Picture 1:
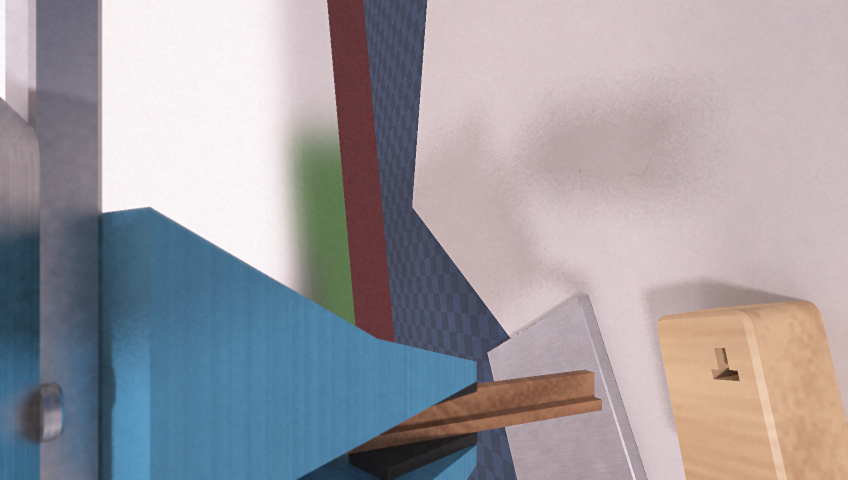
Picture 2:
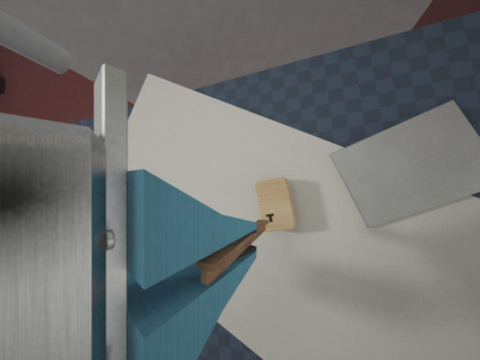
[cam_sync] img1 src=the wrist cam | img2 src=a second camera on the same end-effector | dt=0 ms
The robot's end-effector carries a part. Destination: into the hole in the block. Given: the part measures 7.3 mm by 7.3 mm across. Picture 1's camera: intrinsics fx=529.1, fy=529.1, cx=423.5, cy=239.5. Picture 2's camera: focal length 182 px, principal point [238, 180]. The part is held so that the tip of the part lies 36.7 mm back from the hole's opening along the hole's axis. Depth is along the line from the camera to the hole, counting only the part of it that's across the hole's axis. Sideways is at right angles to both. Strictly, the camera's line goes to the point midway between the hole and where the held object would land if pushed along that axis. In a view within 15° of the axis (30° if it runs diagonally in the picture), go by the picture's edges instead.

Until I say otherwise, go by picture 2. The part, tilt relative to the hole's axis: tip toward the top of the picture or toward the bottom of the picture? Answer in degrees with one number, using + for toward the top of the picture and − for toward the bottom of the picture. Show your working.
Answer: Tip at [263, 224]
50 mm back along its center line: [235, 248]
If it were straight, that would be at [246, 242]
The difference has a component of 7.4 px toward the bottom of the picture
At about 2.21 px/mm, that's 7.4 / 2.21 = 3.3 mm
Its back end leans asin(3.3 / 50) = 4° that way, so its tip points toward the top of the picture
Answer: 4
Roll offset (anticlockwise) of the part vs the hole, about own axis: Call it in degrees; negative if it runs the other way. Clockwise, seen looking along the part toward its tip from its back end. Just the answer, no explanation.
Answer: -11
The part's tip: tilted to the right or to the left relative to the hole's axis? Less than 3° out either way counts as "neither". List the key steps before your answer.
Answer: Tip at [263, 224]
50 mm back along its center line: [235, 248]
If it were straight, that would be at [246, 242]
The difference has a component of 11.5 px to the left
At about 2.08 px/mm, that's 11.5 / 2.08 = 5.5 mm
Its back end leans asin(5.5 / 50) = 6° that way, so its tip points to the right
Answer: Right
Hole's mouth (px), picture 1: [722, 364]
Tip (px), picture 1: [590, 387]
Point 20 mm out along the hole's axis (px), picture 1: [654, 376]
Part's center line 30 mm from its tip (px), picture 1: [468, 406]
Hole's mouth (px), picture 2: [270, 218]
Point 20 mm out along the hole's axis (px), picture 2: [267, 221]
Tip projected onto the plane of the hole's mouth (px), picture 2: [270, 218]
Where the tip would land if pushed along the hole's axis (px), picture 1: [722, 363]
